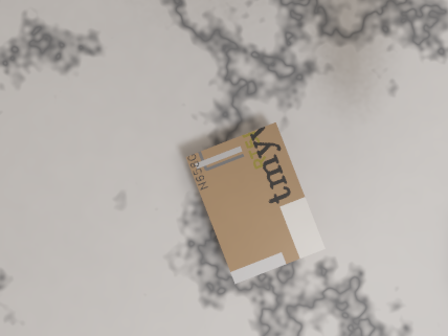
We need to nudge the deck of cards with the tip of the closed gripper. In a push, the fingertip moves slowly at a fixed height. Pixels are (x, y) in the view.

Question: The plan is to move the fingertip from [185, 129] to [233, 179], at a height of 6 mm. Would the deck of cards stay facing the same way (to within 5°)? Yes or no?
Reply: Yes
